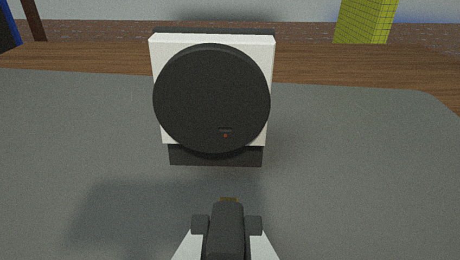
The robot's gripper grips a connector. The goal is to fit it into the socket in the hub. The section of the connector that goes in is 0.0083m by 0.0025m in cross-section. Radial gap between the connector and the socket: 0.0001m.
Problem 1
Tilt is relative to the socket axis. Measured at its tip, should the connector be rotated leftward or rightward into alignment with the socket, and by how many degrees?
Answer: Leftward, 1.7°
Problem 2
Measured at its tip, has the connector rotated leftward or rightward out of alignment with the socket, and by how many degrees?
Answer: Rightward, 1.7°
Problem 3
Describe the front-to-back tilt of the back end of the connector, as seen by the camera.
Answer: Leaning toward the camera
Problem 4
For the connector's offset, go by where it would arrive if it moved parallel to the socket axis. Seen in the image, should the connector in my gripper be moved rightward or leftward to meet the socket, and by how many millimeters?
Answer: Leftward, 3.1 mm
